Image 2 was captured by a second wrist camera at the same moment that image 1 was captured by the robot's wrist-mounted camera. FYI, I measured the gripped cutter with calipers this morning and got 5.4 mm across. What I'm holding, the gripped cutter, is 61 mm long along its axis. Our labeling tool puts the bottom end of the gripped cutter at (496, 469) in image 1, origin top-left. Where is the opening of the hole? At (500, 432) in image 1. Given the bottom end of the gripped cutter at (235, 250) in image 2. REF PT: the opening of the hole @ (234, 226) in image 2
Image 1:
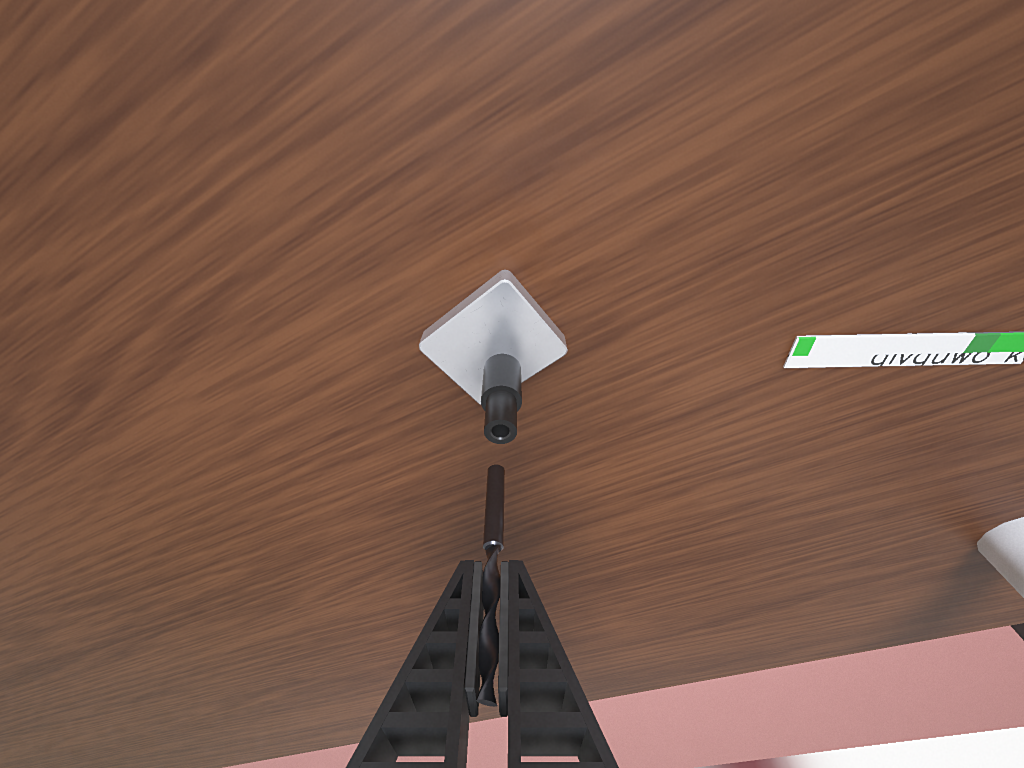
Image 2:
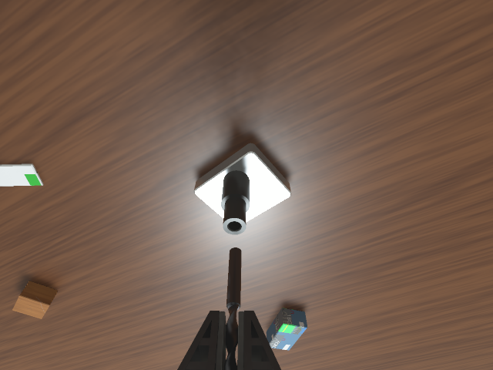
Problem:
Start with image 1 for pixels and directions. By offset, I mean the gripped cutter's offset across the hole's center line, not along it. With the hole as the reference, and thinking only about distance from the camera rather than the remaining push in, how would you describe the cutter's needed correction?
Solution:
Closer to the camera
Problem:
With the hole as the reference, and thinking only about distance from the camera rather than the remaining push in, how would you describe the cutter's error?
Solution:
Further from the camera than the target
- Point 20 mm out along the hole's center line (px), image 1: (499, 477)
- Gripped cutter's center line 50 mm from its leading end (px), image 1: (489, 640)
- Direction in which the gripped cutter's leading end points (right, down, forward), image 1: [0.00, -0.60, 0.80]
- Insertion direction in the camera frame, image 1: [0.00, -0.60, 0.80]
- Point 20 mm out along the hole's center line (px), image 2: (233, 258)
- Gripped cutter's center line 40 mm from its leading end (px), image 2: (232, 340)
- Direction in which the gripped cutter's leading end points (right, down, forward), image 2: [0.00, -0.60, 0.80]
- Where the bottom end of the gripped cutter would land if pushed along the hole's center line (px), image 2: (236, 225)
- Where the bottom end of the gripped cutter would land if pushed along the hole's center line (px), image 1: (497, 433)
